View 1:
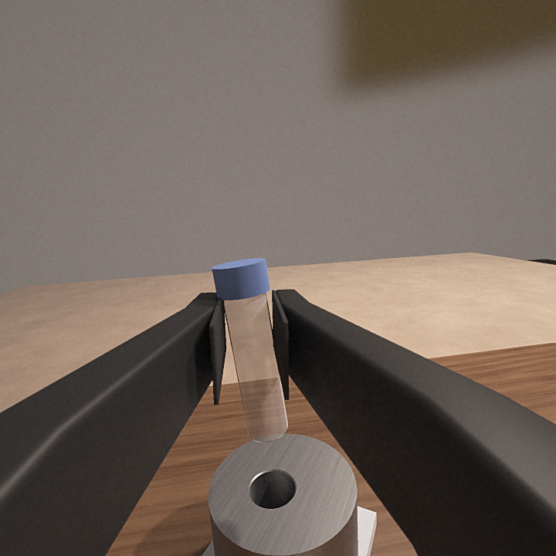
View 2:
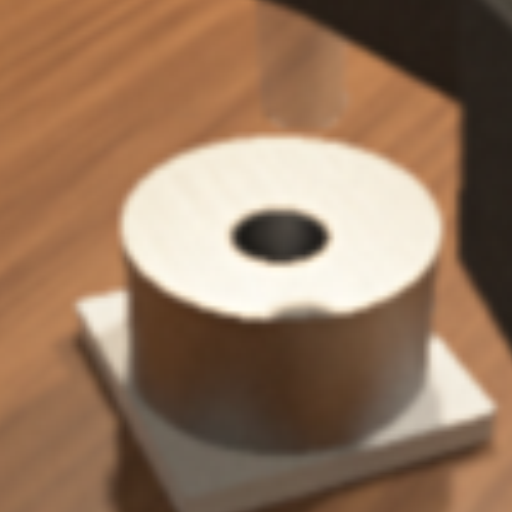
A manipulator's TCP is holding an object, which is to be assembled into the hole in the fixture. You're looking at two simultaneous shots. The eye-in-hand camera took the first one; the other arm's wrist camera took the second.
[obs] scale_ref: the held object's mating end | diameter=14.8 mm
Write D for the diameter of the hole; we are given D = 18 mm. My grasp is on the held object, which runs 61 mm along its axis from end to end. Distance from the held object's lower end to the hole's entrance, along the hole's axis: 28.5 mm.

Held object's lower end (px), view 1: (268, 430)
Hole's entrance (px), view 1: (272, 487)
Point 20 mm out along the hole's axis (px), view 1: (268, 442)
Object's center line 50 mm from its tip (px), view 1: (244, 297)
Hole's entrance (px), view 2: (279, 235)
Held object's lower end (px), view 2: (304, 108)
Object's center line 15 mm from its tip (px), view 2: (301, 34)
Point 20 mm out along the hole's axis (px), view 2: (281, 142)
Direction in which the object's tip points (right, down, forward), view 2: [0.05, 0.88, 0.47]
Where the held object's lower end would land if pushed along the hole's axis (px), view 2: (300, 244)
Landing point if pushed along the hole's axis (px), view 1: (273, 497)
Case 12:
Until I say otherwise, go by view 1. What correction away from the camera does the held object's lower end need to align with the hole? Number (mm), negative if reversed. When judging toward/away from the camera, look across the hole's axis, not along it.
4.6
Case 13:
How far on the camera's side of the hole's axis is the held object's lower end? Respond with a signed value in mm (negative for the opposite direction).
4.6
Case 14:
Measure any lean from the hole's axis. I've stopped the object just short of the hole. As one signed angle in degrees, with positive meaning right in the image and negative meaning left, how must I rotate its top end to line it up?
5°
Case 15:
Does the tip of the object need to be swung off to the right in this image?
No.
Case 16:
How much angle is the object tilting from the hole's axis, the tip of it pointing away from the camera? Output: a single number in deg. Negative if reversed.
0
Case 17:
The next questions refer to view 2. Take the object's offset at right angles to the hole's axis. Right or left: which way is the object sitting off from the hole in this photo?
right
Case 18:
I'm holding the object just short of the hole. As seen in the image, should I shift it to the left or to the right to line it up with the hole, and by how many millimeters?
To the left, 3.8 mm
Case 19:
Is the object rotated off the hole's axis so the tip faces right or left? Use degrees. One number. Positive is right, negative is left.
3
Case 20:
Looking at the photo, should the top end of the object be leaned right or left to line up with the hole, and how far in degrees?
Right, 3°
